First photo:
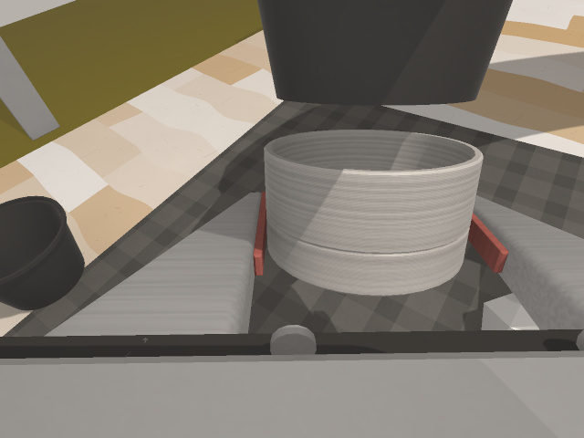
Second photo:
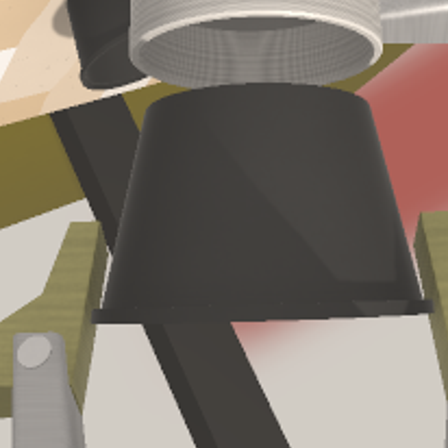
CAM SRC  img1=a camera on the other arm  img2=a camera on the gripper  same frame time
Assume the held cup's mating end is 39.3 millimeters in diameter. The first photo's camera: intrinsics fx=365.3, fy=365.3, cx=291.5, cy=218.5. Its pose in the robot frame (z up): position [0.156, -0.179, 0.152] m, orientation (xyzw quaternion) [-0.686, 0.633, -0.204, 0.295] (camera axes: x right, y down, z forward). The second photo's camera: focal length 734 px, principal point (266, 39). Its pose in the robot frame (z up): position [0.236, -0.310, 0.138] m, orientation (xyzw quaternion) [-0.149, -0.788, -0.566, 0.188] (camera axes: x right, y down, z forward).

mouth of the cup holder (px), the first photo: (368, 145)
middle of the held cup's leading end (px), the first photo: (371, 96)
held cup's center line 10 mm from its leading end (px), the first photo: (375, 42)
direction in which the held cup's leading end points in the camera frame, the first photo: [0.01, 0.92, 0.38]
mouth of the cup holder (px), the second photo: (256, 59)
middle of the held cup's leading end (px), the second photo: (257, 114)
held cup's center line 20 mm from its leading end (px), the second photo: (260, 231)
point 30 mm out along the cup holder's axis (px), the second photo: (260, 230)
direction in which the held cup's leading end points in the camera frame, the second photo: [-0.03, -0.94, 0.34]
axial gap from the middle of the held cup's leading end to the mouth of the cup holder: 10.1 mm
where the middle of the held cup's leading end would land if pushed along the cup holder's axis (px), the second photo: (256, 59)
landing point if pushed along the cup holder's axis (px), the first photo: (368, 145)
